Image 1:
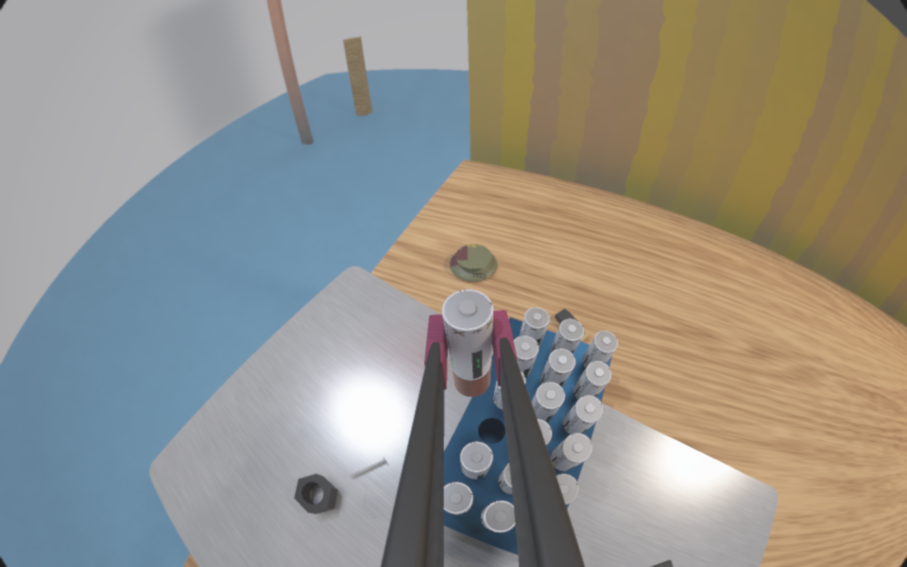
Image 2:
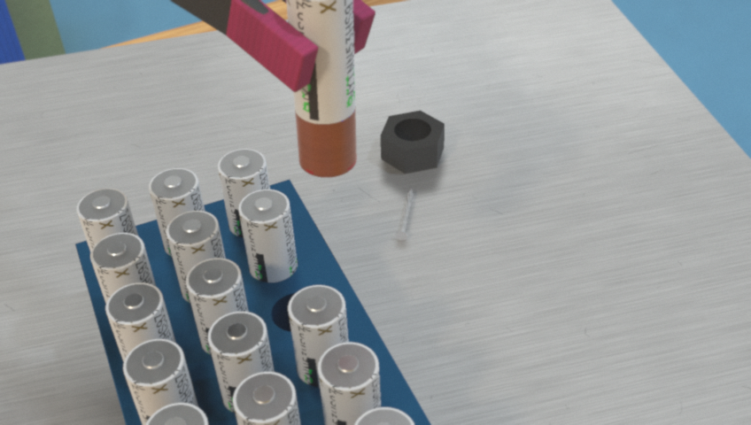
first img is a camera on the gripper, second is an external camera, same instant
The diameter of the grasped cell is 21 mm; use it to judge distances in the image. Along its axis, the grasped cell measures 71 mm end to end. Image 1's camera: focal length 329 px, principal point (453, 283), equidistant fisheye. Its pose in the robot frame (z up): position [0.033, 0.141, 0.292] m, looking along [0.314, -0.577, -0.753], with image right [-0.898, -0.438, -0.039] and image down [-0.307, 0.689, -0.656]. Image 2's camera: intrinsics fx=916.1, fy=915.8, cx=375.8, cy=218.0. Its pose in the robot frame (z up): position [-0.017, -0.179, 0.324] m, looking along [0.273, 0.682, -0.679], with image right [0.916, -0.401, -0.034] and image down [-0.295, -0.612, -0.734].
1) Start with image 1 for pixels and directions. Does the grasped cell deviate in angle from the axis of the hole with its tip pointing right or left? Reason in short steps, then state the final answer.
Tip at (471, 380)
50 mm back along its center line: (469, 335)
If it were straight, that would be at (472, 335)
The difference has a component of 3.7 px left
At about 2.2 px/mm, that's 3.7 / 2.2 = 1.7 mm
Its upper end leans asin(1.7 / 50) = 2° that way, so its tip points right
Final answer: right
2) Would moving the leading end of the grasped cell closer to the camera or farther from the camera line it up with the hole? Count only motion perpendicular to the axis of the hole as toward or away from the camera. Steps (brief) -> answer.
Image 1: tip at (471, 380), hole at (491, 430)
Image 2: tip at (327, 160), hole at (297, 312)
Let g be the gap along the axis, d the offset away from image 1's camera, and s the offset to the right in image 1
s ≈ -17.3 mm
In image 1 it looks 25.8 mm out along the axis: 0.27 g + 0.96 d + 0.12 s = 25.8
In image 2 it looks 52.7 mm out along the axis: 0.67 g - 0.64 d - 0.38 s = 52.7
Solving: g = 76.1 mm, d = 7.6 mm
Final answer: closer
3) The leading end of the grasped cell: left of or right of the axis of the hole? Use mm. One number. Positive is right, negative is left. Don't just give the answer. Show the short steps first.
Tip at (471, 380), hole at (491, 430)
Gap along the axis ≈ 76.0 mm
Pushed straight in, it lands at (470, 419)
Its miss has a component of 22.2 px left
Scale that way ≈ 1.28 px/mm
Offset = 22.2 / 1.28 = 17.3 mm
Final answer: -17.3
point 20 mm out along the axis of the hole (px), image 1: (493, 423)
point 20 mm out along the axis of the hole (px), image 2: (292, 278)
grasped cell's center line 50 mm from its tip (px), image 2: (321, 39)
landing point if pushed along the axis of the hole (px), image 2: (340, 300)
